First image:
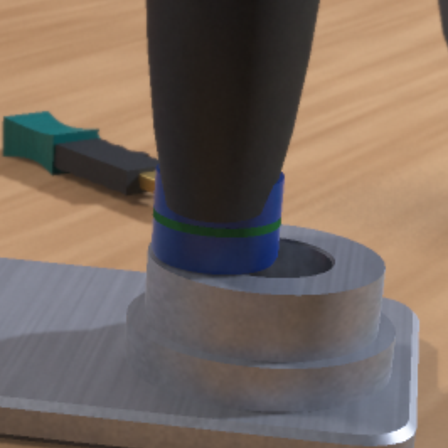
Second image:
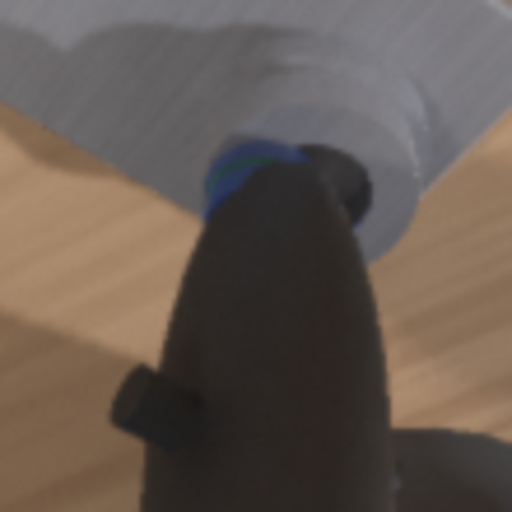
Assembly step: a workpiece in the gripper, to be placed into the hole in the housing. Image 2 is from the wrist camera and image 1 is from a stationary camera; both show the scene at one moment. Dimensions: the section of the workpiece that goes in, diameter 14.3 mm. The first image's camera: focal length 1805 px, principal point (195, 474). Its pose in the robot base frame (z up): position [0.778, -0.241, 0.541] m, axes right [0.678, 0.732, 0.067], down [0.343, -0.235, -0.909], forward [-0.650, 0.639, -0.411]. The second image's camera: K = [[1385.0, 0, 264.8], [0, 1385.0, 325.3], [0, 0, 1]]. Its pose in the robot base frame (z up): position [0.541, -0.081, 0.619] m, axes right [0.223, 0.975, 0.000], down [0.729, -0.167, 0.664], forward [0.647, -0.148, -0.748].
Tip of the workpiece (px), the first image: (214, 255)
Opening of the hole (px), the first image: (266, 256)
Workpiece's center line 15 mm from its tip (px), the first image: (223, 123)
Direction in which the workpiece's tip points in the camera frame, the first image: [-0.07, 0.91, 0.41]
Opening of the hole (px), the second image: (310, 196)
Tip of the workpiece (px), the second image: (262, 186)
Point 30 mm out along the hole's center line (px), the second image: (317, 361)
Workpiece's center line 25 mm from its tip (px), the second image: (262, 320)
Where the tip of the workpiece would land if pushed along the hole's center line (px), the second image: (262, 185)
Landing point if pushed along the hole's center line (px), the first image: (214, 256)

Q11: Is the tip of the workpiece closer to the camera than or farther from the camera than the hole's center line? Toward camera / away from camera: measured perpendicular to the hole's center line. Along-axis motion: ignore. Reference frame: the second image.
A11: Closer

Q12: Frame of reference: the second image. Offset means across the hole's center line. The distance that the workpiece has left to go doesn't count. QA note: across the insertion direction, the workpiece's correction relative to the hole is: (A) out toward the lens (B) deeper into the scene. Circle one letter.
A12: B

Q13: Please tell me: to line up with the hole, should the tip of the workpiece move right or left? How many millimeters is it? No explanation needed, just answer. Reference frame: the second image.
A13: 5.9 mm right

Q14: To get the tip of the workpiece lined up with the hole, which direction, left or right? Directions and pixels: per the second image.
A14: Right
